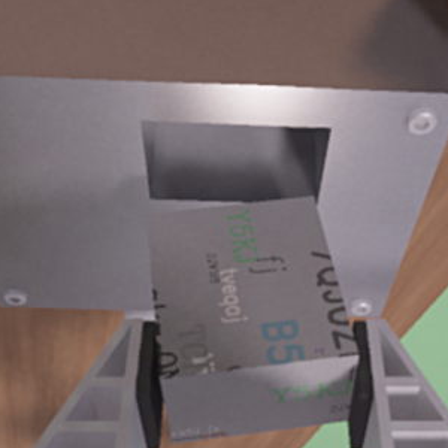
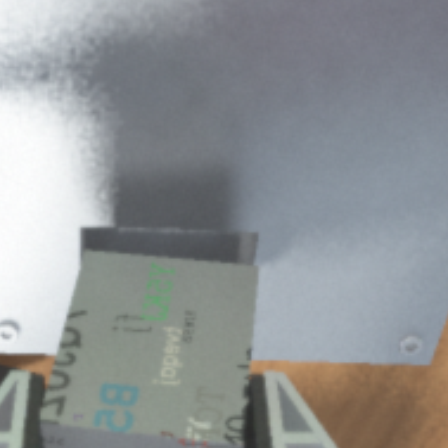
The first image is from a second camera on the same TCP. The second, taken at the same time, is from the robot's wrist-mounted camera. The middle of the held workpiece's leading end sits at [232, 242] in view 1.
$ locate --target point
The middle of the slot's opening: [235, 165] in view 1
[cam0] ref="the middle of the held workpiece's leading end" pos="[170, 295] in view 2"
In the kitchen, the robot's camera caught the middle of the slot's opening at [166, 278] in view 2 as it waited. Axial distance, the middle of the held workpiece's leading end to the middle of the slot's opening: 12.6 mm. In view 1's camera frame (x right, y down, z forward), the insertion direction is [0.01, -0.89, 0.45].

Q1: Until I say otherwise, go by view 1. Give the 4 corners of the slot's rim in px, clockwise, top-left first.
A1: [140, 120], [332, 127], [317, 205], [149, 199]
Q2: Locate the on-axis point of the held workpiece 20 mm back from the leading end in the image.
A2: [248, 330]
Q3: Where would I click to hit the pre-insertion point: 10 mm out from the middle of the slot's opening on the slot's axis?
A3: [234, 212]
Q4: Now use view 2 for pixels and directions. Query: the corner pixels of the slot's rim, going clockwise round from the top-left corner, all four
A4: [79, 225], [259, 232], [244, 326], [80, 321]
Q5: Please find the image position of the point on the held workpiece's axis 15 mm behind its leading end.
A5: [158, 365]
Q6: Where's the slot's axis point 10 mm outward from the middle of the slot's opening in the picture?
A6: [167, 311]
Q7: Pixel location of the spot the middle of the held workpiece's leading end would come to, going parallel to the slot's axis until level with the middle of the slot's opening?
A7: [168, 254]
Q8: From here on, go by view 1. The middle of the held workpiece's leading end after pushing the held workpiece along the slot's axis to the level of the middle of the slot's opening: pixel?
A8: [233, 184]
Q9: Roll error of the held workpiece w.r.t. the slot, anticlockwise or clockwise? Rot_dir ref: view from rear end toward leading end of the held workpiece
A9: anticlockwise
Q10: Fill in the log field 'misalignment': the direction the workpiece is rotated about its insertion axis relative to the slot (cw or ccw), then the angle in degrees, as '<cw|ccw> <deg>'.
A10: ccw 3
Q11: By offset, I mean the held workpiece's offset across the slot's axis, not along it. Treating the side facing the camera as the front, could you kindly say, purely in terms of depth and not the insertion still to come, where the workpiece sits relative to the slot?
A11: Behind it
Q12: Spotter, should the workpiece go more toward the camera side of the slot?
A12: Yes
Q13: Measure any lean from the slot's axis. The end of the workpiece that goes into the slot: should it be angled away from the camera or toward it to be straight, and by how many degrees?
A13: Toward the camera, 11°
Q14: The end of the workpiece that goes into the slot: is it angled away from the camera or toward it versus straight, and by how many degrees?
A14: Away from the camera, 11°
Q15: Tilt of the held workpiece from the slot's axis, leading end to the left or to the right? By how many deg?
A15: left, 8°
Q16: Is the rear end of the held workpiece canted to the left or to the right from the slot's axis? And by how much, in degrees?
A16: right, 8°
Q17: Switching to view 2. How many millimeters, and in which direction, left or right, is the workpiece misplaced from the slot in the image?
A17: 0.6 mm, right
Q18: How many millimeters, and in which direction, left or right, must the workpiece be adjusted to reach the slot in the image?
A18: 0.6 mm, left
